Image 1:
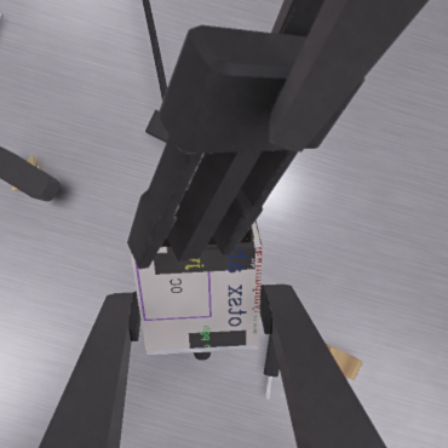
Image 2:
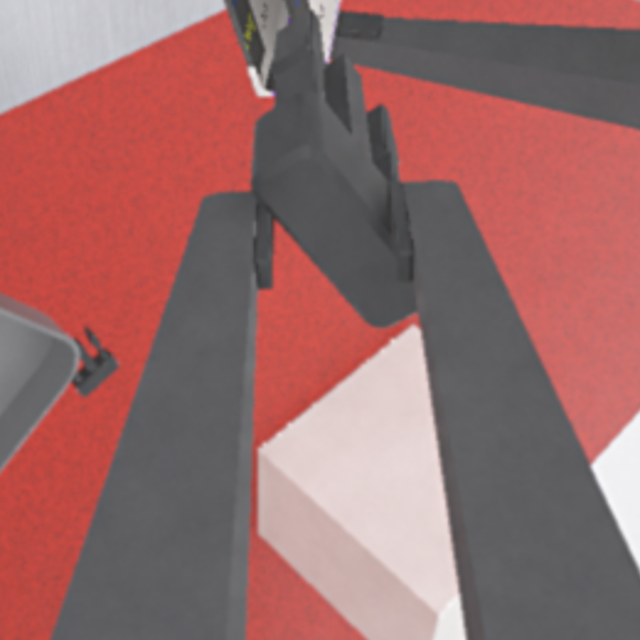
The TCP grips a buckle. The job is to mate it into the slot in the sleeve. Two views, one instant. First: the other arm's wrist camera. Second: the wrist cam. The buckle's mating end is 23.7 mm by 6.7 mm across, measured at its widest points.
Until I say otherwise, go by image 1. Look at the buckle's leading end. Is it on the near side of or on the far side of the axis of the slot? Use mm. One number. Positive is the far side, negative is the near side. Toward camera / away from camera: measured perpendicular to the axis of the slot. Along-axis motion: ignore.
-10

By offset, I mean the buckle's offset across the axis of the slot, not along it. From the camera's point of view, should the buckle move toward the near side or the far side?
Toward the far side.

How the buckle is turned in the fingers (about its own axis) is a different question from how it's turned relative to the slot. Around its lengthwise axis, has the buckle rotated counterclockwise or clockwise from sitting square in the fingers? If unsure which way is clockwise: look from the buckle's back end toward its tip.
counterclockwise

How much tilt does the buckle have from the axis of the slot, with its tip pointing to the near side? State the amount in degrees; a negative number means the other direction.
-15

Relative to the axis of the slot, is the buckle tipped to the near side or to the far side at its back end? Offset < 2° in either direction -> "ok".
near side

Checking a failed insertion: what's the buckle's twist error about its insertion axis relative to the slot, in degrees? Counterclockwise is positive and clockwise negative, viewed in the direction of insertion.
26°

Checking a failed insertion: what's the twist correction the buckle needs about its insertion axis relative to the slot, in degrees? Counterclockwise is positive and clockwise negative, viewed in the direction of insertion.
-26°

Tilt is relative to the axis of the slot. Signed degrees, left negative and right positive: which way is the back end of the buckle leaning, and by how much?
+22°

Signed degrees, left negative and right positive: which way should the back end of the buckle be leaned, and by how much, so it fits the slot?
-22°
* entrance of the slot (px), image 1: (195, 234)
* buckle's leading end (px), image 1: (181, 248)
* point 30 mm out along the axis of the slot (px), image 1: (188, 98)
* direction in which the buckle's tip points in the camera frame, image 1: [-0.34, 0.58, 0.74]
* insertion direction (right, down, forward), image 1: [0.05, 0.79, 0.61]
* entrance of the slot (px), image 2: (270, 41)
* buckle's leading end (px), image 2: (334, 74)
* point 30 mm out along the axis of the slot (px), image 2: (230, 207)
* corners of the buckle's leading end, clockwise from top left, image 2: (274, 33), (312, 8), (390, 113), (354, 135)
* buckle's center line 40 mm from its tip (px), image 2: (345, 228)
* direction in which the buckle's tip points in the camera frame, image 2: [-0.04, -0.54, 0.84]
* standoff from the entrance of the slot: 4 mm
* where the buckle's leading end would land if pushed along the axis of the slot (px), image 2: (338, 55)
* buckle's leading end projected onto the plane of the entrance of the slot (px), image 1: (182, 263)
